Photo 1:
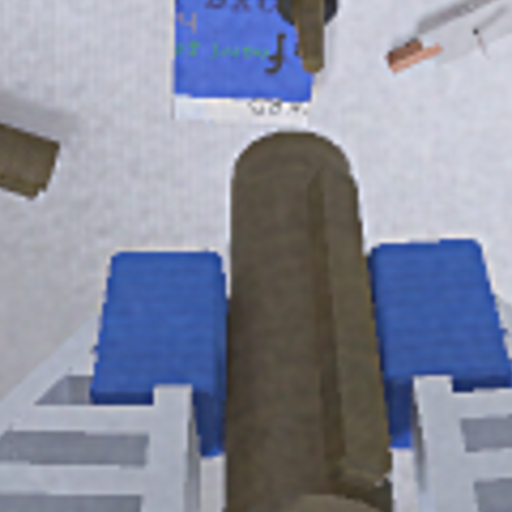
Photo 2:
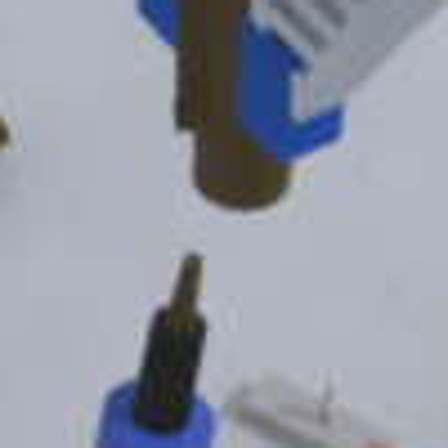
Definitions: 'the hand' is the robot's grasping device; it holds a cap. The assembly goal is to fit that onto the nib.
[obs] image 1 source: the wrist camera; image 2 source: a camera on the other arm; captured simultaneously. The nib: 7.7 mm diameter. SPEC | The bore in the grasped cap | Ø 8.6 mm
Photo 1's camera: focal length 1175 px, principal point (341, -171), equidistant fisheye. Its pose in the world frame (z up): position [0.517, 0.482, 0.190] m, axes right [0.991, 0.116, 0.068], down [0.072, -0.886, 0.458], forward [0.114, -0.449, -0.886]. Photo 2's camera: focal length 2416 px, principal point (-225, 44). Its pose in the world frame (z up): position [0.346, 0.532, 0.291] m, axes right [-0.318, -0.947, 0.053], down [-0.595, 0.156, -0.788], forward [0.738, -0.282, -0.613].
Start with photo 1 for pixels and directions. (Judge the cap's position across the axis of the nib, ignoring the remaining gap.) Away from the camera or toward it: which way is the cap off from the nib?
away
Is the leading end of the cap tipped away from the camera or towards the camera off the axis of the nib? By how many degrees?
8.8° away
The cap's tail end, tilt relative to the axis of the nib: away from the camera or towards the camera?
Towards
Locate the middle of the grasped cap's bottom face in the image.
(292, 178)
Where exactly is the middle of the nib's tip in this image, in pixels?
(312, 65)
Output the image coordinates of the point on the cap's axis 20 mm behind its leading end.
(298, 319)
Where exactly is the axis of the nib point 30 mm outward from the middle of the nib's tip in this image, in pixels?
(330, 287)
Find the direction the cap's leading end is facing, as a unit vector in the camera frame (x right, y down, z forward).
[-0.06, -0.32, 0.95]
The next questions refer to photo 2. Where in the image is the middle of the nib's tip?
(193, 258)
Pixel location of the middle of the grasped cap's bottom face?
(241, 178)
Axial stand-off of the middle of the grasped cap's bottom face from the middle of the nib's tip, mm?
14.3 mm
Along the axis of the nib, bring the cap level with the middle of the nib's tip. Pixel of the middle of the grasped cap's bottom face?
(220, 268)
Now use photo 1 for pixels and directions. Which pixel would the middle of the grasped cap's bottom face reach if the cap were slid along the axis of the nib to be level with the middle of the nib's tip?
(287, 82)
